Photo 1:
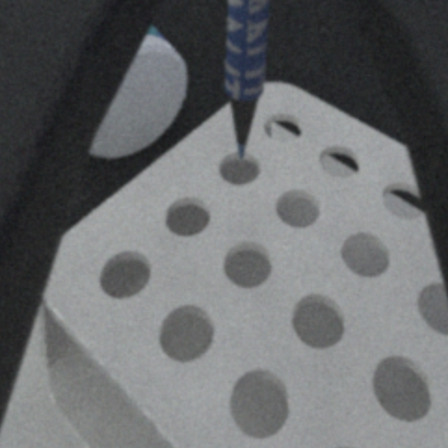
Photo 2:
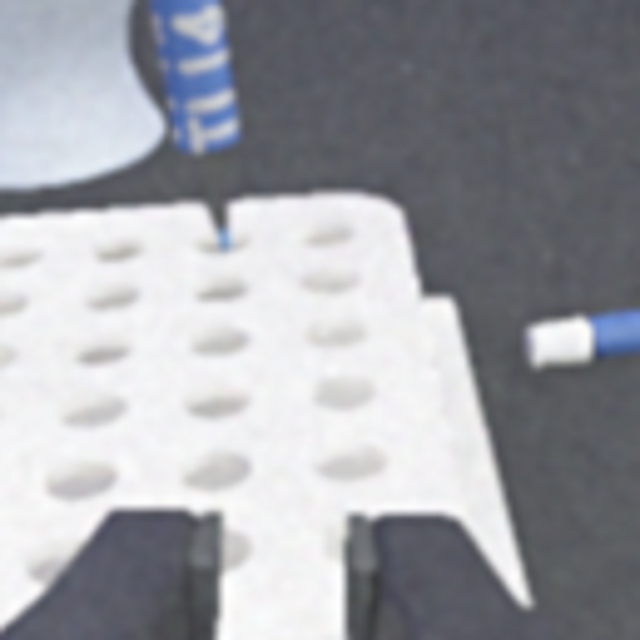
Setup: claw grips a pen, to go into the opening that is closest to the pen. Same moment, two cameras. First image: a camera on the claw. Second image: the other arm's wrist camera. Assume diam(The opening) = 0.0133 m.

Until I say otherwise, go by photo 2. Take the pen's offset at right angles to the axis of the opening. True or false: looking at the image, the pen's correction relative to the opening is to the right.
False

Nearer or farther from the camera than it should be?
farther

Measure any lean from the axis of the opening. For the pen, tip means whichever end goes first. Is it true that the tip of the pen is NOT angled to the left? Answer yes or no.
yes

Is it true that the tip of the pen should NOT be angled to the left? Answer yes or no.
no

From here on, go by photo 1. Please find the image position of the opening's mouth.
(247, 263)

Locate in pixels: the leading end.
(241, 157)

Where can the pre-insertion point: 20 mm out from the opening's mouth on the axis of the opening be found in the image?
(249, 202)

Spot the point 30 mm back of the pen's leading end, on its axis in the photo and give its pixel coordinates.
(246, 47)

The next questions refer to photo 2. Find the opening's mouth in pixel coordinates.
(215, 470)

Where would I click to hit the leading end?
(226, 255)

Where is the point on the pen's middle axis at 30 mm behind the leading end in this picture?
(195, 68)

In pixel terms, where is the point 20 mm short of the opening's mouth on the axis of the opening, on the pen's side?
(203, 367)

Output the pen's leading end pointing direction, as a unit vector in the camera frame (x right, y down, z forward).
[0.12, 0.83, 0.55]

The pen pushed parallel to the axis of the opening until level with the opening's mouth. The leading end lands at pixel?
(247, 463)

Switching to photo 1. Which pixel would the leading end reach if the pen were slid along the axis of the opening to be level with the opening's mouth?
(238, 282)

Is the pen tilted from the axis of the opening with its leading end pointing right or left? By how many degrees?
left, 2°

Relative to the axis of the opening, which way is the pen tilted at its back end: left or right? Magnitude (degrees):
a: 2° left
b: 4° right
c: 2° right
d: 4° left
c
